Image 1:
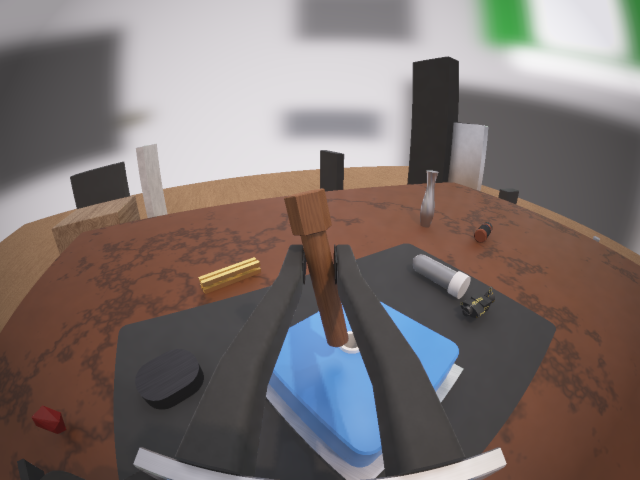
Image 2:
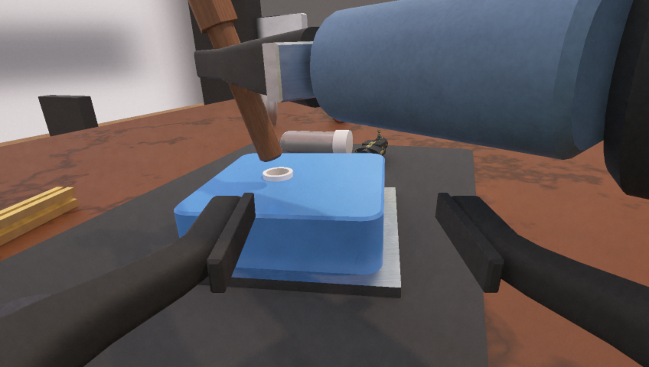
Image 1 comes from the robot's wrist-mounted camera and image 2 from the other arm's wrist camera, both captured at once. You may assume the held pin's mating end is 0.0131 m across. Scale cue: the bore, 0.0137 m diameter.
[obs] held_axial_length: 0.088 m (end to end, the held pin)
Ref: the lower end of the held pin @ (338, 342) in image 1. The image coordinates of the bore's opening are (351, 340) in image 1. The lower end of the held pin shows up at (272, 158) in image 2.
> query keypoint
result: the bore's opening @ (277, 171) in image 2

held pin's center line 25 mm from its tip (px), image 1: (330, 307)
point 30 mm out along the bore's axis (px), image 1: (355, 307)
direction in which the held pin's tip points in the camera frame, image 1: [0.21, 0.95, 0.25]
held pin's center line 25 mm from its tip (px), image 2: (254, 114)
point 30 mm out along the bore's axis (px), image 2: (273, 121)
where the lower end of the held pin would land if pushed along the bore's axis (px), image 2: (274, 181)
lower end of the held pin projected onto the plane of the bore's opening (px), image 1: (337, 355)
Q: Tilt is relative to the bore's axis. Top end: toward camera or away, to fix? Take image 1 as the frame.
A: toward
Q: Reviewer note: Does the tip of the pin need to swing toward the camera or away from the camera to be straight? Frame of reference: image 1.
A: The tip needs to swing 9° away from the camera.
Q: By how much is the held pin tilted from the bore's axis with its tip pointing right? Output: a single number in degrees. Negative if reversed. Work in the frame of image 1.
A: 14
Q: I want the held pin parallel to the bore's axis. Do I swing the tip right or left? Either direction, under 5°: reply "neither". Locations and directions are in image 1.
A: left
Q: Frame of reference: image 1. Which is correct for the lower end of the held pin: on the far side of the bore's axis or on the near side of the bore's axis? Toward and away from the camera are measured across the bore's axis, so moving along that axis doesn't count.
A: near side
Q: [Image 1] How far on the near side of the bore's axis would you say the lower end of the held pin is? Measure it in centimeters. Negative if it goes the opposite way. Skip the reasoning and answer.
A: 1.41
